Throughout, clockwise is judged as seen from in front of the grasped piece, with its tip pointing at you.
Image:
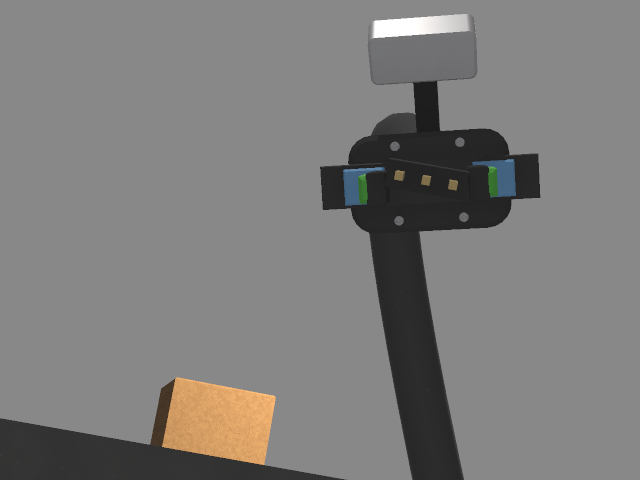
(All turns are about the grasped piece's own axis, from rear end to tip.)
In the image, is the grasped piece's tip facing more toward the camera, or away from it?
toward
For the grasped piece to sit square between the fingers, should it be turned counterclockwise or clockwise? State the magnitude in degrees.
13 degrees counterclockwise
